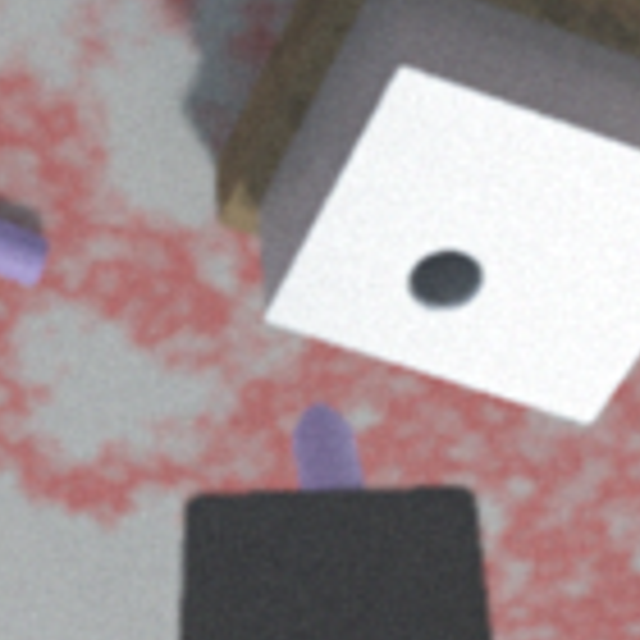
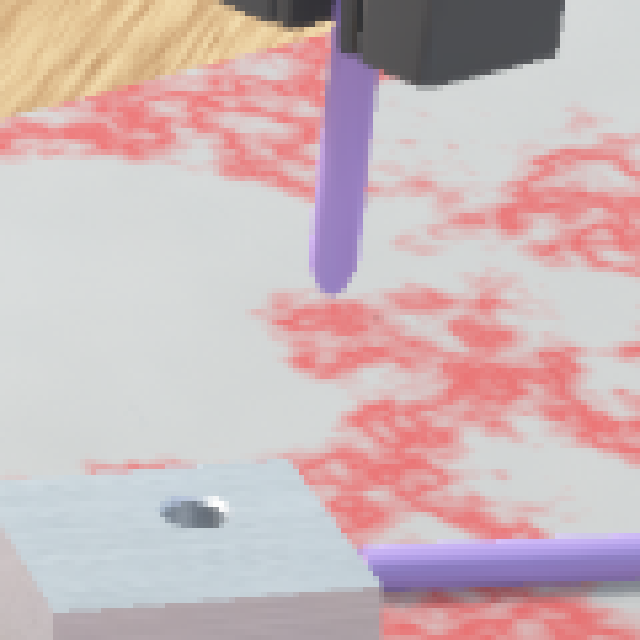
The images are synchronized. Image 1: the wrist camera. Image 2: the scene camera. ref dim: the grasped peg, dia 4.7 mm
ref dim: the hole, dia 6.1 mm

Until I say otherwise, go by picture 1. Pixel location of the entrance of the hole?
x=445, y=280
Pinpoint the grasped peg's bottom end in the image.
x=318, y=416
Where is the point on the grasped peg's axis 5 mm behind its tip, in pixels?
x=325, y=453
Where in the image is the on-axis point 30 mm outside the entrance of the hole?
x=486, y=523
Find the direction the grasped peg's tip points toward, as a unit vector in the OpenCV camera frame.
[-0.08, -0.62, 0.78]
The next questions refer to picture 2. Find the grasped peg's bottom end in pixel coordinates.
x=330, y=287
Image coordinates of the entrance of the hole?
x=195, y=511
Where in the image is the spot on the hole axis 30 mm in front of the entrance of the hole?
x=206, y=226
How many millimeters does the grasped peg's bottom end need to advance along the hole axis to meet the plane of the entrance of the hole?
22.2 mm
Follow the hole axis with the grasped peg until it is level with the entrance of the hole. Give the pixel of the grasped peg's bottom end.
x=321, y=497
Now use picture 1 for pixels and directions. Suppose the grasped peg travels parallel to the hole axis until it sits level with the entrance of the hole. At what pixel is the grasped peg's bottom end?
x=301, y=243
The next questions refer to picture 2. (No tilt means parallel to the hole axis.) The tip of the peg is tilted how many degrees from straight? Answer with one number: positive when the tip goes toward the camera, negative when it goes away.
-7.0°
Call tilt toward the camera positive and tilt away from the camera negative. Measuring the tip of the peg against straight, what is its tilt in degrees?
-7.0°
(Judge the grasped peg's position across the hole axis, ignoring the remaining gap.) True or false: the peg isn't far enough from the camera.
False
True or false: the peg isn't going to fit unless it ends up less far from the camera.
True
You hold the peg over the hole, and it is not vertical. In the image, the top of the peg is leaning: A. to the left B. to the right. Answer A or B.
B
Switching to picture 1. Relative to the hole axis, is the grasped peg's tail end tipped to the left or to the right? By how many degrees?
3.7° right
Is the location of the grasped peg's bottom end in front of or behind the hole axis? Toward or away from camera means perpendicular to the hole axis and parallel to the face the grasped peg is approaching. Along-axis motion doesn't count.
in front
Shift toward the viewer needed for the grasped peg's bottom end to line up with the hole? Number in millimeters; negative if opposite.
-6.0
